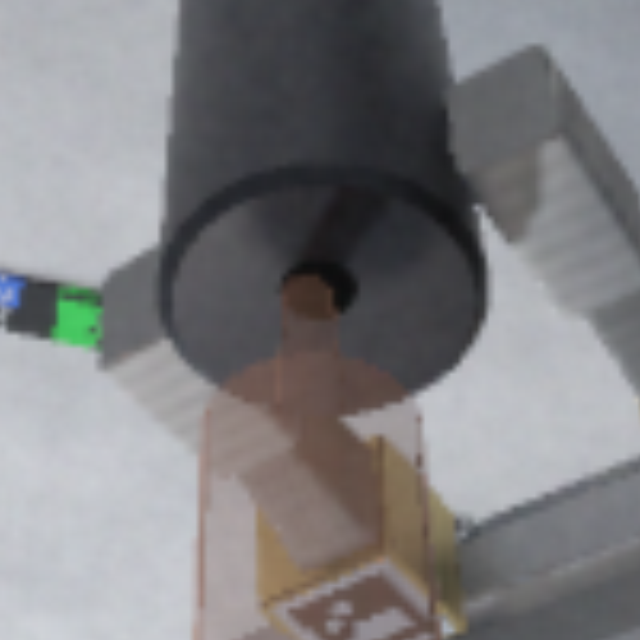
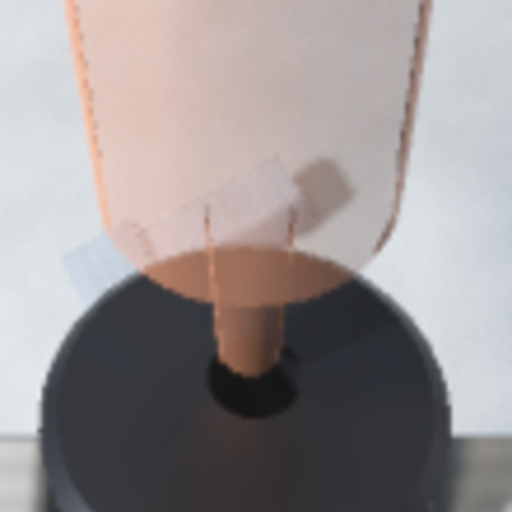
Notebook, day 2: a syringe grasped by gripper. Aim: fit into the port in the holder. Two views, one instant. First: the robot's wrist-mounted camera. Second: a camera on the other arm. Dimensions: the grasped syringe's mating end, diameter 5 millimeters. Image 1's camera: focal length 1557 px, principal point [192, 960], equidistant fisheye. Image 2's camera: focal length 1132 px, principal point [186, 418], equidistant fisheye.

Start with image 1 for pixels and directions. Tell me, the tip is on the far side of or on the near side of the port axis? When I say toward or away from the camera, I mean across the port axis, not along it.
near side
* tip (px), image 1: [307, 294]
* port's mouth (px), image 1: [318, 289]
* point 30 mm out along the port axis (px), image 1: [328, 557]
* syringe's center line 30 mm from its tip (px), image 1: [315, 567]
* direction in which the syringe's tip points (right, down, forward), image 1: [0.03, -0.89, 0.46]
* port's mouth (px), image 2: [254, 376]
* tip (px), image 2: [249, 348]
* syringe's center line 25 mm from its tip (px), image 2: [248, 70]
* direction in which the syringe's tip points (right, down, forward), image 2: [0.05, 0.48, 0.88]
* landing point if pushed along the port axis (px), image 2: [249, 361]
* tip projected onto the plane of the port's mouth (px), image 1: [307, 282]
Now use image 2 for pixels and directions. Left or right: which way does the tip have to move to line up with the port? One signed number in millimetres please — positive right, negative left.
0.4
